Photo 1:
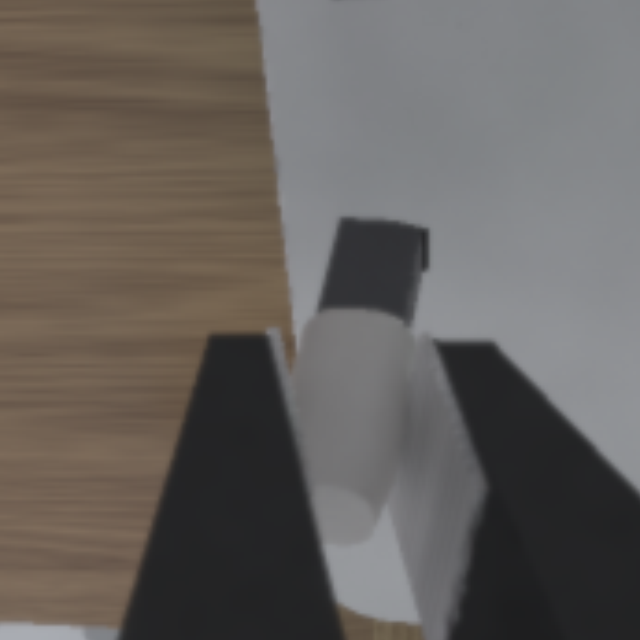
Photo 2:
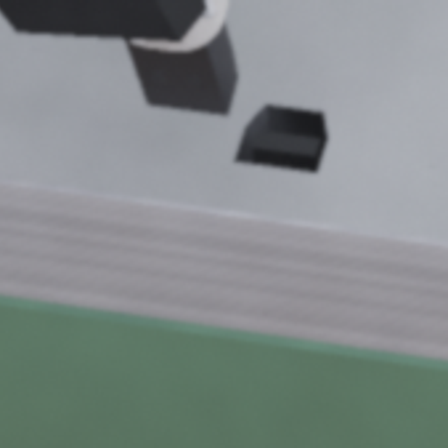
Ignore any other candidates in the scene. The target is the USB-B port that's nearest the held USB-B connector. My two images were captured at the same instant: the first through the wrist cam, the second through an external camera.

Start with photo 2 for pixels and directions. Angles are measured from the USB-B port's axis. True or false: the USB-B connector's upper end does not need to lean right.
false

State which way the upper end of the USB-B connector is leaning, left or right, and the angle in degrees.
Left, 4 degrees

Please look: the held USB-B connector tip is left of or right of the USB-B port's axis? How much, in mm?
Left, 7.3 mm

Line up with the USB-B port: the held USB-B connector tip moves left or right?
Right

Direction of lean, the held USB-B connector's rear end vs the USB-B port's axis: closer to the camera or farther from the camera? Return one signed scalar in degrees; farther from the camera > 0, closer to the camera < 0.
-8

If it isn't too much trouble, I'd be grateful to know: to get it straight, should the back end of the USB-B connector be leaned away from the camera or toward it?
Away

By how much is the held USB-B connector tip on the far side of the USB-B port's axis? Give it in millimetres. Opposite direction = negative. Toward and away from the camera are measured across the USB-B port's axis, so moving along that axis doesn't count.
2.6

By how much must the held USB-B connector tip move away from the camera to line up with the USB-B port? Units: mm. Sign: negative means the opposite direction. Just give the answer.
-2.6

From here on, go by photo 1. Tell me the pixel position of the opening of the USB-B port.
[388, 251]

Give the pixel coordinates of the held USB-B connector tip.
[382, 248]

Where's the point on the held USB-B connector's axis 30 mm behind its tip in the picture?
[323, 510]

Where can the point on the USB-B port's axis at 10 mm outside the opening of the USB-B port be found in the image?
[388, 327]

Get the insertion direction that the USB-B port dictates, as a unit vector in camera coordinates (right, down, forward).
[0.14, -0.78, 0.61]

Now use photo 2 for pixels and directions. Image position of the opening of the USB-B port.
[285, 137]

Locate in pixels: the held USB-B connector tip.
[197, 80]

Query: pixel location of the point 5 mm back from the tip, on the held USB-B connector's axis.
[187, 50]

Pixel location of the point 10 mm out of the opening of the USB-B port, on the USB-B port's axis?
[273, 67]

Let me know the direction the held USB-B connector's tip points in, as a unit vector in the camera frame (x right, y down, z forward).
[0.04, 0.38, 0.92]

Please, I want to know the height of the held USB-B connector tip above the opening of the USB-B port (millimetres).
7.1 mm

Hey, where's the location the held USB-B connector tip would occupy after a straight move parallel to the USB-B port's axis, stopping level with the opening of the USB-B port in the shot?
[207, 129]

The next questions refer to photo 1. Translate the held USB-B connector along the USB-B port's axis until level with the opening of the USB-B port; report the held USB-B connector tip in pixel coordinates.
[382, 194]
